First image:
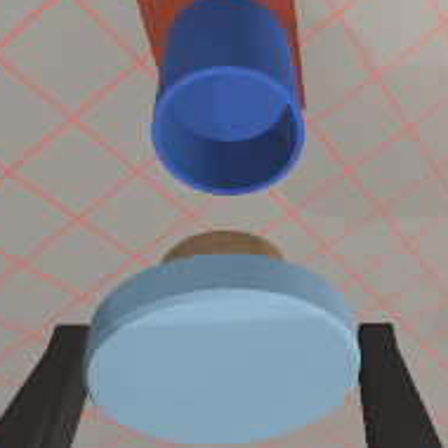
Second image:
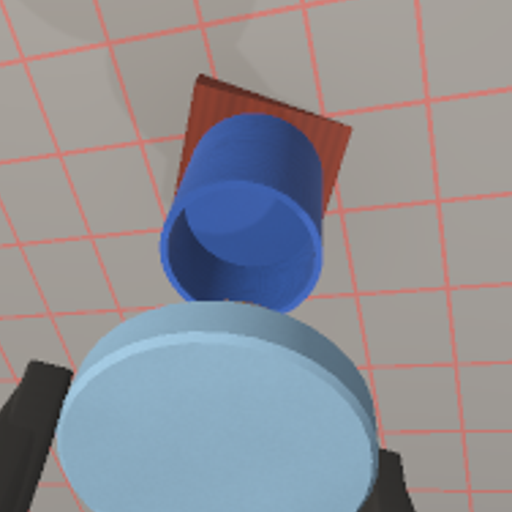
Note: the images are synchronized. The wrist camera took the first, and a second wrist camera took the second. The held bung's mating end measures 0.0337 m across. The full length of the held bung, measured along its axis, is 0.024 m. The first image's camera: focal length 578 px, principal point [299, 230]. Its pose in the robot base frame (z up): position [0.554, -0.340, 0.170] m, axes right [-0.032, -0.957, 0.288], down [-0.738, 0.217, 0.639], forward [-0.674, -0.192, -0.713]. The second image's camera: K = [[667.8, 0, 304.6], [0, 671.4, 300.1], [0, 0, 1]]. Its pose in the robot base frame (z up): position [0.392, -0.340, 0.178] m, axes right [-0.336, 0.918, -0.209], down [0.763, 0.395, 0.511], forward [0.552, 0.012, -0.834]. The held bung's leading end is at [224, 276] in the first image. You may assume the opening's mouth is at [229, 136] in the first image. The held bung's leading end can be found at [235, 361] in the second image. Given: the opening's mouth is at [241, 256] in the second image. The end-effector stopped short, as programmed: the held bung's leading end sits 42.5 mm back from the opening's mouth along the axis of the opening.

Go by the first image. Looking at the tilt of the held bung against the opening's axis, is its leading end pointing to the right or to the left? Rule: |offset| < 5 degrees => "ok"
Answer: ok

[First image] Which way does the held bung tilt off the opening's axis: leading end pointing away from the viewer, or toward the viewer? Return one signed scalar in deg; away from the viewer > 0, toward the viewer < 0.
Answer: -1

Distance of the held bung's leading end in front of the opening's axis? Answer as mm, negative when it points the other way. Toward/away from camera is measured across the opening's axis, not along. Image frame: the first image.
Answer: -5.1

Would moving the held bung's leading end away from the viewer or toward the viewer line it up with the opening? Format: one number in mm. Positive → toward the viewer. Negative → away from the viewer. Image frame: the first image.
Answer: 5.1
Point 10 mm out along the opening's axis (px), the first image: [229, 160]
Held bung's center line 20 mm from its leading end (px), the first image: [225, 360]
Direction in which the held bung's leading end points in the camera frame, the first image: [-0.11, -0.69, 0.71]
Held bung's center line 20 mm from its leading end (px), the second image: [221, 444]
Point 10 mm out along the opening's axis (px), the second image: [236, 280]
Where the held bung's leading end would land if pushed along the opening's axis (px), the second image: [255, 241]
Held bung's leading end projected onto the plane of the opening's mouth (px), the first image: [223, 153]
